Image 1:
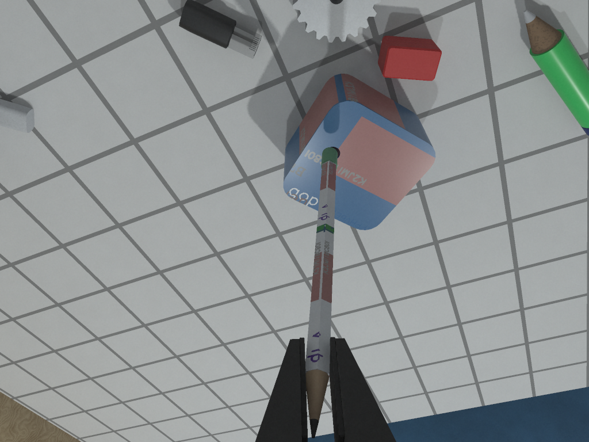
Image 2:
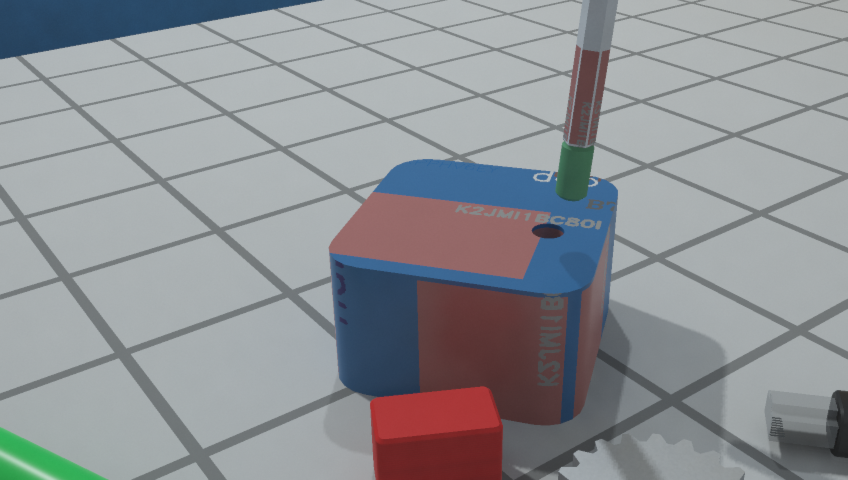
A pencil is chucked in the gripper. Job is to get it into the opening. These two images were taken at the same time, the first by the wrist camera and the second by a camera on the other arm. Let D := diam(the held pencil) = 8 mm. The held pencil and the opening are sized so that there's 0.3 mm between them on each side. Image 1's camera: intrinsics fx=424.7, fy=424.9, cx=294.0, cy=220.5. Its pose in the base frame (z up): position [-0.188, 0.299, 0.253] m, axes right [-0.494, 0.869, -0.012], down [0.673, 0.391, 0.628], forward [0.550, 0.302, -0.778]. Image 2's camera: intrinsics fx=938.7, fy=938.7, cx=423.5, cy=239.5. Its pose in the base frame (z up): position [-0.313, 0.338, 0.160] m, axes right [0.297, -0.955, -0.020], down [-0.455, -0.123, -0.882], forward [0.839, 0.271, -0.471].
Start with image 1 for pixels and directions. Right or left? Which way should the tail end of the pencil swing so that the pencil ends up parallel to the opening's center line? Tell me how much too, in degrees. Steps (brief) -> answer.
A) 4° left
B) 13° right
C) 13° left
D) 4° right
Leading end at (329, 153)
50 mm back along its center line: (326, 209)
If it were straight, that would be at (336, 211)
The difference has a component of 9.2 px left
At about 2.33 px/mm, that's 9.2 / 2.33 = 3.9 mm
Its tail end leans asin(3.9 / 50) = 4° that way, so its leading end points right
So: D

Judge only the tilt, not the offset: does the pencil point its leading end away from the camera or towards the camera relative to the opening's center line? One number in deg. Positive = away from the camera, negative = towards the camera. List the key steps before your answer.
If it were straight, the pencil would be seen about 30° from end-on
It's seen about 29° from end-on
Its tail end leans 30 - 29 = 1° towards the camera, so its leading end points away from the camera
So: 1

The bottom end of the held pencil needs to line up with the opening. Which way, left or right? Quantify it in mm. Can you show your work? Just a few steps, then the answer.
Leading end at (329, 153), opening at (332, 153)
Gap along the axis ≈ 13.6 mm
Pushed straight in, it lands at (328, 140)
Its miss has a component of 2.4 px left
Scale that way ≈ 1.82 px/mm
Offset = 2.4 / 1.82 = 1.3 mm
So: right, 1.3 mm

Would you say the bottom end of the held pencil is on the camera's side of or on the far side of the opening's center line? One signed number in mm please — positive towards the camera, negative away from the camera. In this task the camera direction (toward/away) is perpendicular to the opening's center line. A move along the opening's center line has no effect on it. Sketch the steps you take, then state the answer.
Image 1: leading end at (329, 153), opening at (332, 153)
Image 2: leading end at (570, 196), opening at (548, 230)
Let g be the gap along the axis, d the offset away from image 1's camera, and s the offset to the right in image 1
s ≈ -1.3 mm
In image 1 it looks -0.4 mm out along the axis: 0.5 g + 0.86 d = -0.4
In image 2 it looks 9.0 mm out along the axis: 0.89 g + 0.4 d - 0.22 s = 9.0
Solving: g = 13.5 mm, d = -8.3 mm
So: 8.3
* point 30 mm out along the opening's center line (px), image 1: (335, 183)
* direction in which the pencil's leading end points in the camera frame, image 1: [0.09, -0.61, 0.78]
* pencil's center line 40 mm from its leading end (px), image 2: (594, 39)
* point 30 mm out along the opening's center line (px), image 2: (553, 124)
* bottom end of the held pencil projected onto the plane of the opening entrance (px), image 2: (567, 243)

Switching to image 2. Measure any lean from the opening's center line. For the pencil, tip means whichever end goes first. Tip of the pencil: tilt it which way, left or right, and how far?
5° to the right

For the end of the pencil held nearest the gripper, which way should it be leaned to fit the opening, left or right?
left
